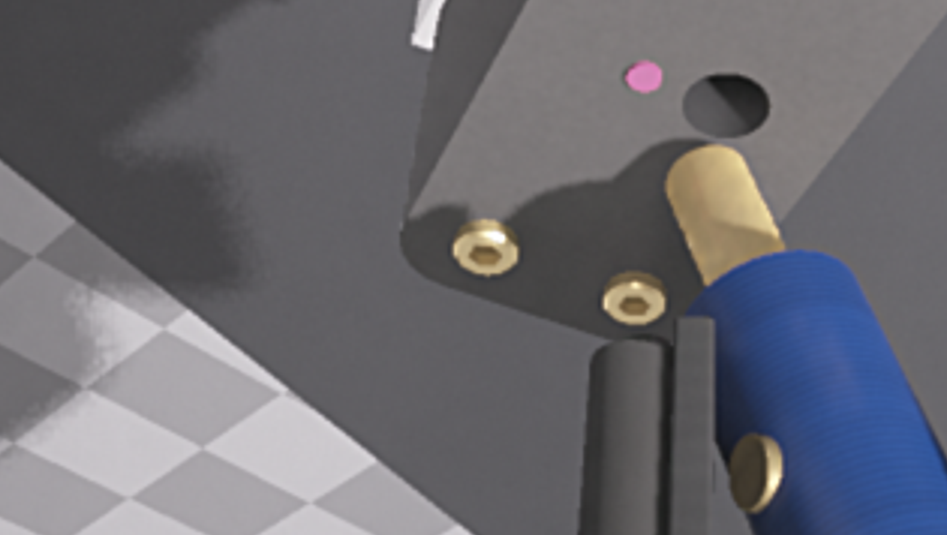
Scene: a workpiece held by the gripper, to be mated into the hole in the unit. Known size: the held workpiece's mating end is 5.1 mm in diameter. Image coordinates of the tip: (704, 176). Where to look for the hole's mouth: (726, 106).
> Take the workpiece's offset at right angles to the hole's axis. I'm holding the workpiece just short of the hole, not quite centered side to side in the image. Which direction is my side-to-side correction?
Rightward.

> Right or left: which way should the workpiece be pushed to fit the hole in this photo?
It should be pushed to the right.

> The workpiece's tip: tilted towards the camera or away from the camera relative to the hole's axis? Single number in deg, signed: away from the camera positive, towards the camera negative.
2

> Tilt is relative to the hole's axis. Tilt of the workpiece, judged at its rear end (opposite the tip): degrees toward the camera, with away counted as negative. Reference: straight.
2°

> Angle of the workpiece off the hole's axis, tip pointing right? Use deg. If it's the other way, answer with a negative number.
-18

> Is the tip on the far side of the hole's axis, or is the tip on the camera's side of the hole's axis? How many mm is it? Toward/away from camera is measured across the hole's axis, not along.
far side, 4.0 mm
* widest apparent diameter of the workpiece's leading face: 83 px
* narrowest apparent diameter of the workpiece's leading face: 58 px
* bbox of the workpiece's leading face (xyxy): [664, 143, 744, 207]
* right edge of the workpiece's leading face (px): (744, 168)
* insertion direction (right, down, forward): [-0.01, -0.77, 0.64]
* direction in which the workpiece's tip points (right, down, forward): [-0.31, -0.71, 0.63]
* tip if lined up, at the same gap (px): (726, 129)
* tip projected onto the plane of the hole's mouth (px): (705, 153)
